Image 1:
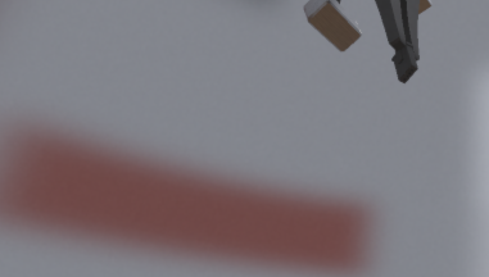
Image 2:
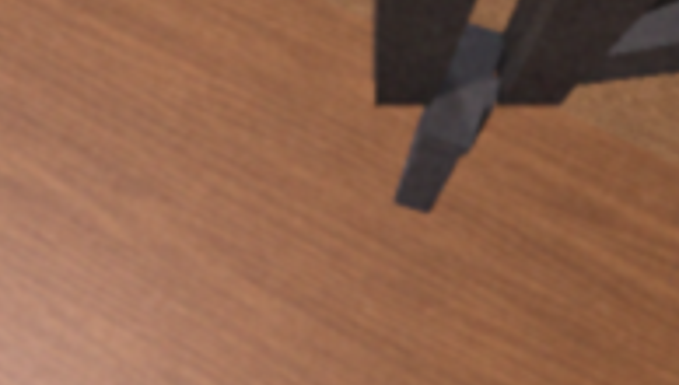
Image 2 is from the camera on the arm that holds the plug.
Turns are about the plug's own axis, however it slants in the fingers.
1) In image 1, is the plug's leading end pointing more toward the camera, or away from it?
toward
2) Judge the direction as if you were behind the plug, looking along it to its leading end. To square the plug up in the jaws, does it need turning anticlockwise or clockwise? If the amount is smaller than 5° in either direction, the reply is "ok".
anticlockwise
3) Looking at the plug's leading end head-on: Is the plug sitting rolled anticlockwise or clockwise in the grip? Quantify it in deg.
anticlockwise, 18°
